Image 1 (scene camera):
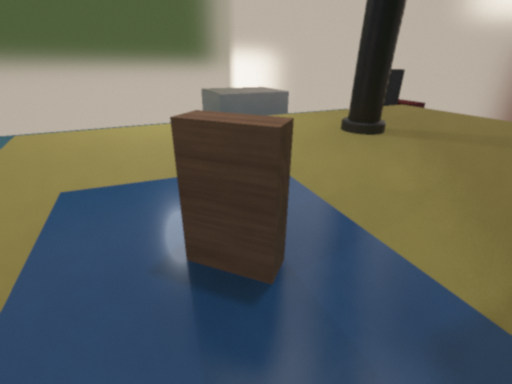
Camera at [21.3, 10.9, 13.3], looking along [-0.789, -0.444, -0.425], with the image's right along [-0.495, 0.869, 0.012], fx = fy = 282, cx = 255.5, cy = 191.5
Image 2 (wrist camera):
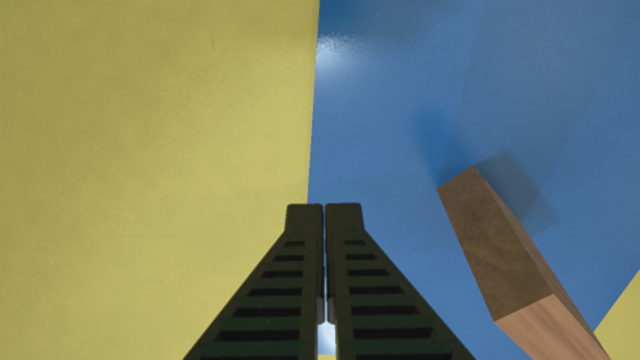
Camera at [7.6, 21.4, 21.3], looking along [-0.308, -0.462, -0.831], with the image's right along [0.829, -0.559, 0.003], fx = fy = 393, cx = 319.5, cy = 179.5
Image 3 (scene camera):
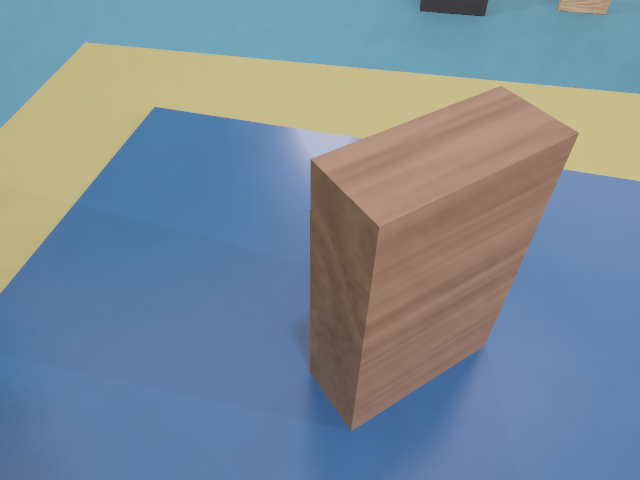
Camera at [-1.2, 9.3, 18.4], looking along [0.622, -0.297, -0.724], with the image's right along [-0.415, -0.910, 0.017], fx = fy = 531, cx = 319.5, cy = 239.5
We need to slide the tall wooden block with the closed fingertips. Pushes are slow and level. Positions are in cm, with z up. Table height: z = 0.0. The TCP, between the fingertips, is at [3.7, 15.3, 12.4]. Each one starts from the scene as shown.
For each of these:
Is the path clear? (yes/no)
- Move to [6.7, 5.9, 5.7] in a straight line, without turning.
no
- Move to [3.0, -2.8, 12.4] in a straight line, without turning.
yes
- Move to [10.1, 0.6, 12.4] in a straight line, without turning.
yes
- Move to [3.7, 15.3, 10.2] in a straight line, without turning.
yes
